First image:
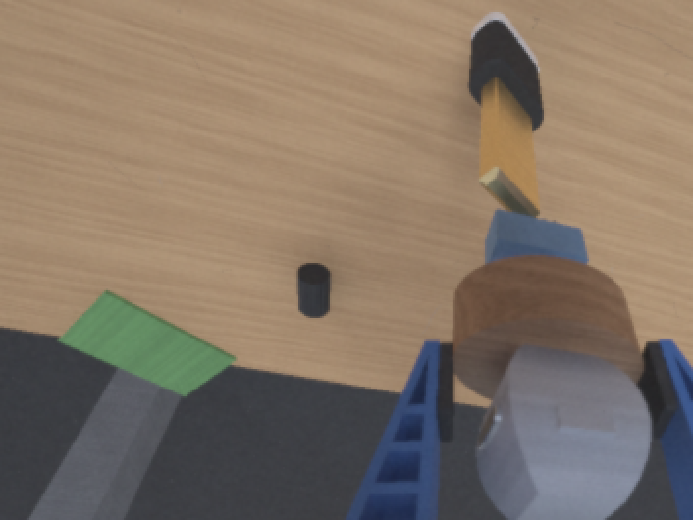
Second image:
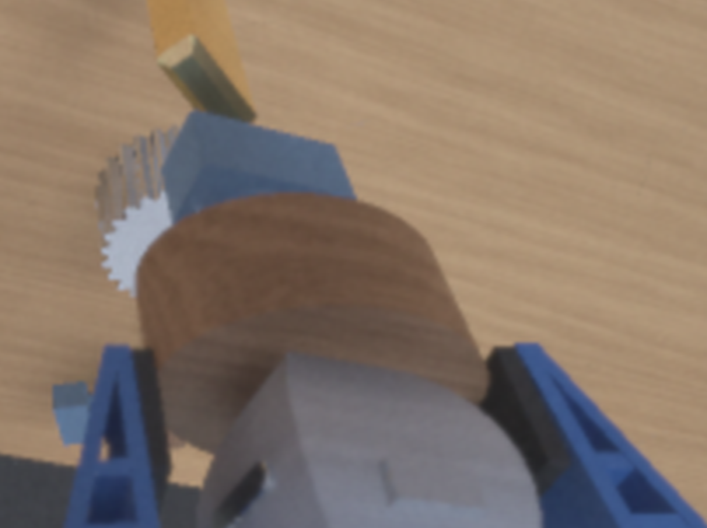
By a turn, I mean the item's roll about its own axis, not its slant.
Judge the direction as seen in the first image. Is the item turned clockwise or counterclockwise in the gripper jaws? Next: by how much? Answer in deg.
14.3° clockwise
